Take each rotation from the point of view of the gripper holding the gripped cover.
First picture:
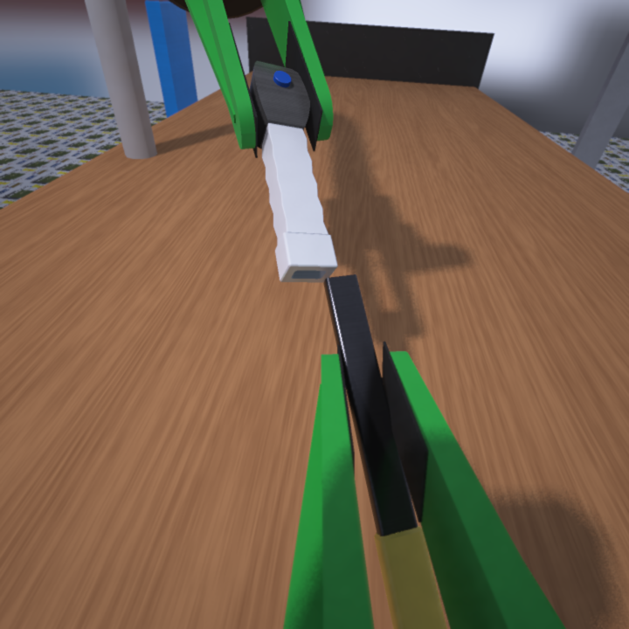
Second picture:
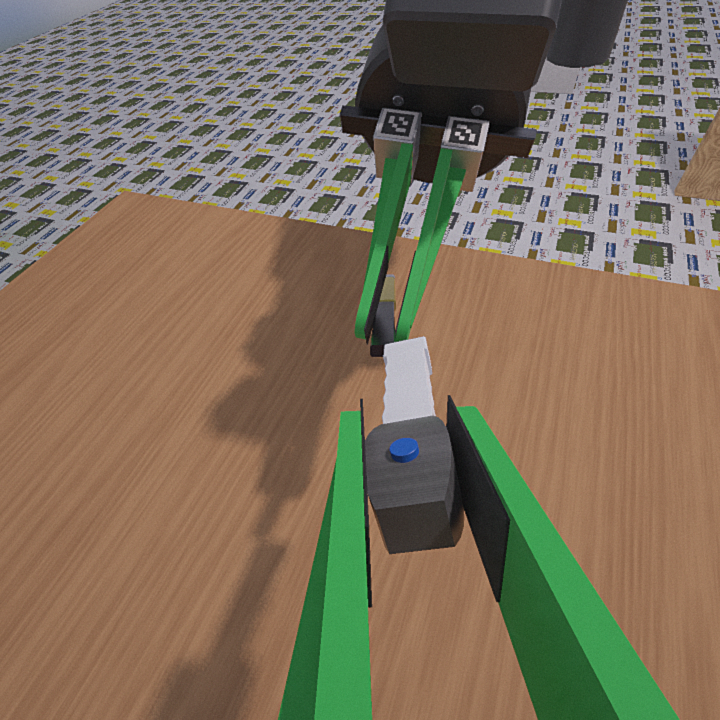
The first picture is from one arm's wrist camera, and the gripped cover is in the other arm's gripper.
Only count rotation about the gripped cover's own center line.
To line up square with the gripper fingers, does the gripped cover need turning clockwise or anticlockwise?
Clockwise

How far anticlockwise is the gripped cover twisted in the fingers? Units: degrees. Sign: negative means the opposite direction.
13
